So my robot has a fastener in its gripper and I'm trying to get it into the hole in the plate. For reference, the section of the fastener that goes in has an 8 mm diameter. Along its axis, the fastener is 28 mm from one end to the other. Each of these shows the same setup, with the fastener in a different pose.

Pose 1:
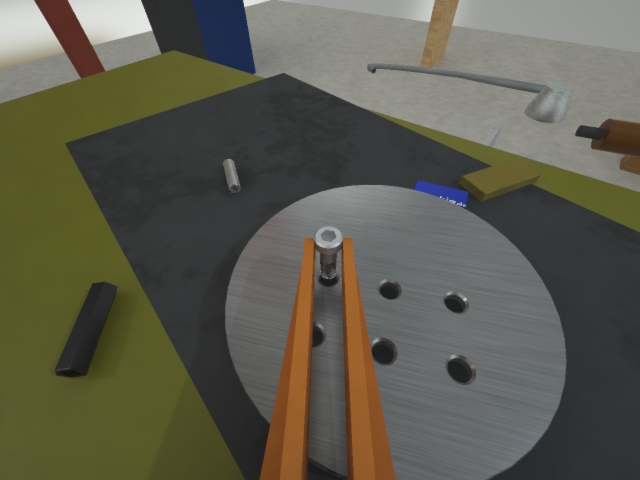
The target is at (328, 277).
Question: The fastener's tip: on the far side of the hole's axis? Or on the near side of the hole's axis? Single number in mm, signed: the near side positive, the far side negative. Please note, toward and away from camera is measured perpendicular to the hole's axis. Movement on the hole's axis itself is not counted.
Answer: 0.0
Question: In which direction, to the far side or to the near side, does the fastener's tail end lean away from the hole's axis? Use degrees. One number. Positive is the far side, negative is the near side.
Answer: 0
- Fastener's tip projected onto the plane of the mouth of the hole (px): (328, 277)
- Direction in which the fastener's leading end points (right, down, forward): [0.02, 0.66, 0.76]

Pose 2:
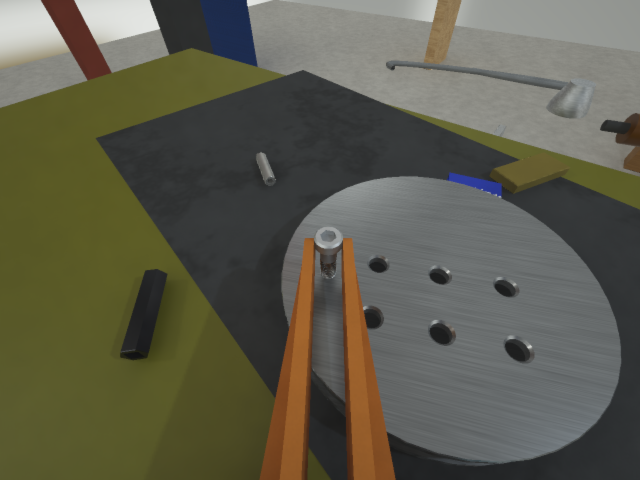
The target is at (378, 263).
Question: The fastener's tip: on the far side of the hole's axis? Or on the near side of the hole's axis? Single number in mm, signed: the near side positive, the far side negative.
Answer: 11.9
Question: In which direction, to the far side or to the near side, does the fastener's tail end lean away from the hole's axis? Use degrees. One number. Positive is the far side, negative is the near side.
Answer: -1
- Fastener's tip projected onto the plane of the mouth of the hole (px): (328, 276)
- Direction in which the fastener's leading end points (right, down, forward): [0.02, 0.65, 0.76]
